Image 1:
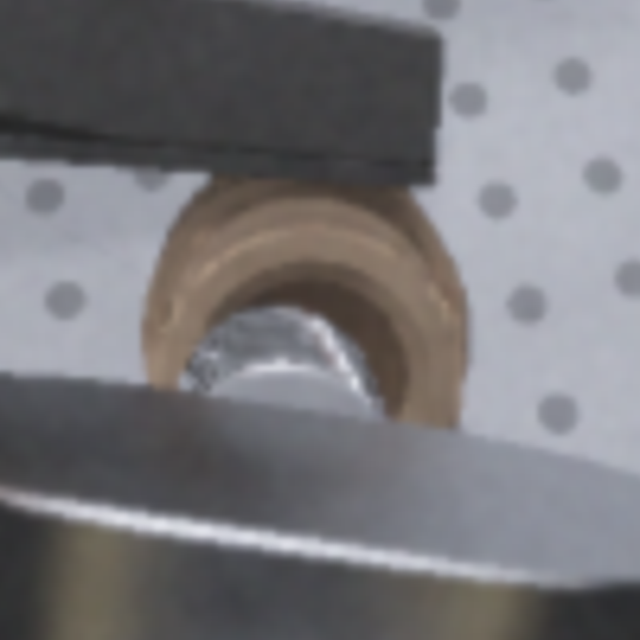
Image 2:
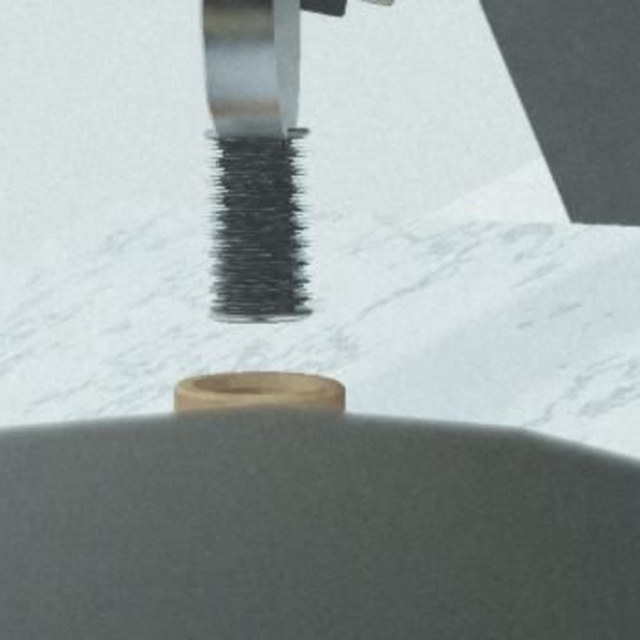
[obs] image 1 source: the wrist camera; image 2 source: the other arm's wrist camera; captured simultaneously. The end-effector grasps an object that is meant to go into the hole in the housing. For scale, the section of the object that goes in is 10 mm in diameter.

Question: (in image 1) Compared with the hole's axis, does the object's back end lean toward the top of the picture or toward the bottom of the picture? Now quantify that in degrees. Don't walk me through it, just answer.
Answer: up, 1.1°
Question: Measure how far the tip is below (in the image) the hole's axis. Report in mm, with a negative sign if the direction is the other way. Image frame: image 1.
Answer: 0.0
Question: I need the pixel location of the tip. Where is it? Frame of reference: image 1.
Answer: x=274, y=405
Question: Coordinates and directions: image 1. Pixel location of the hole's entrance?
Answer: x=310, y=381
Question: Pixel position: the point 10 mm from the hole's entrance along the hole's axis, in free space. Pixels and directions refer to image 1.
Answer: x=314, y=421
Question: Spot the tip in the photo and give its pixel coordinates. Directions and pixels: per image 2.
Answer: x=260, y=318
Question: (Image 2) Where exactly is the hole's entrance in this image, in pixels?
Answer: x=259, y=383
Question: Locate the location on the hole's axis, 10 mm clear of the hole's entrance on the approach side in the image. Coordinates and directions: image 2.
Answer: x=259, y=275
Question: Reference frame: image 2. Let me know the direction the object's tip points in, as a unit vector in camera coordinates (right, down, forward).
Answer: [0.02, 0.98, 0.22]
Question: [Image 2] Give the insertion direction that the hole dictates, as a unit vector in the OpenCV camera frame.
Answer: [0.00, 0.97, 0.23]
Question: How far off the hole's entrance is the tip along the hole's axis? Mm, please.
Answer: 6.3 mm
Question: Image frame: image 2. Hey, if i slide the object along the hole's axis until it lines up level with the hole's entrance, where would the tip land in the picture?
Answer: x=260, y=386
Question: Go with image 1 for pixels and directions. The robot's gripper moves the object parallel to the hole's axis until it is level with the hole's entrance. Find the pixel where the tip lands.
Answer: x=274, y=380
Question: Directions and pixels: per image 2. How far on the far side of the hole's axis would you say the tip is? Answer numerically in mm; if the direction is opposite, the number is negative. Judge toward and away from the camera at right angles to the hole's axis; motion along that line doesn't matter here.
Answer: -1.9
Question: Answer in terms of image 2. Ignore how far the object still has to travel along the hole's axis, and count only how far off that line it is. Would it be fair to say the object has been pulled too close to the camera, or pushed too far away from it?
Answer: pulled
